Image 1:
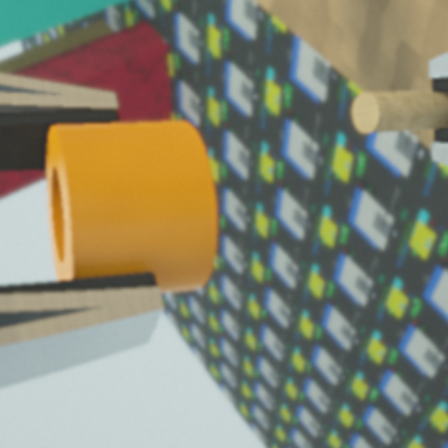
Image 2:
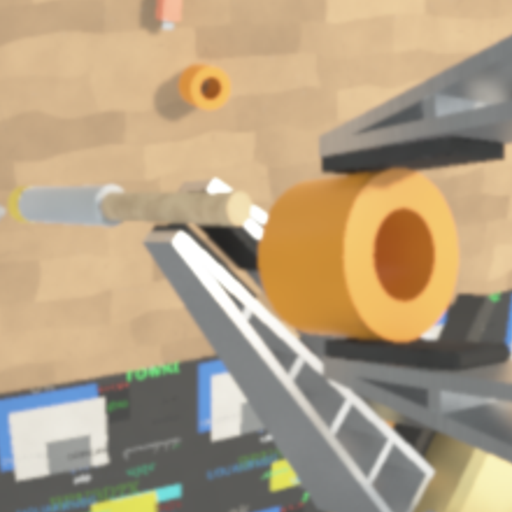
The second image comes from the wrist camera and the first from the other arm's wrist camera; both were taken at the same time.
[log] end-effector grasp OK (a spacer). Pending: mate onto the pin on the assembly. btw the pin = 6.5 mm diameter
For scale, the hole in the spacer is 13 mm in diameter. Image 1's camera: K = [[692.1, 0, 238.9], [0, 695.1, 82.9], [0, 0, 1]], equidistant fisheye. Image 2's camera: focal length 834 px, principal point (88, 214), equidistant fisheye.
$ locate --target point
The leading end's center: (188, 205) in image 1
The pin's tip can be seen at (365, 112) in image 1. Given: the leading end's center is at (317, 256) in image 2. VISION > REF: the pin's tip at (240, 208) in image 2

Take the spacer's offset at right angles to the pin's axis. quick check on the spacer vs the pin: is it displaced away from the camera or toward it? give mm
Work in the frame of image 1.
away from the camera, 4.6 mm

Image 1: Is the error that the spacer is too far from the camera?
Yes

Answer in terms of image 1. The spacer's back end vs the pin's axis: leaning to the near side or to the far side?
Far side

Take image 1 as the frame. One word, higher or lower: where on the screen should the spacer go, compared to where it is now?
higher

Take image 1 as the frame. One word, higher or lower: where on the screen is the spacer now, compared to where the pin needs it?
lower
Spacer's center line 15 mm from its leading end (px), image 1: (83, 213)
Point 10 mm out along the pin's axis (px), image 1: (314, 114)
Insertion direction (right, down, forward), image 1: [0.86, 0.00, 0.50]
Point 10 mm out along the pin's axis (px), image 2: (277, 209)
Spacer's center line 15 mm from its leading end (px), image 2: (387, 255)
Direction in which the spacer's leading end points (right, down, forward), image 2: [-0.44, 0.06, 0.90]
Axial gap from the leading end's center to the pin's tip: 29.6 mm
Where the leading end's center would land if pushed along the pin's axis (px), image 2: (195, 247)
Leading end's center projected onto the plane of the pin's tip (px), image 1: (352, 188)
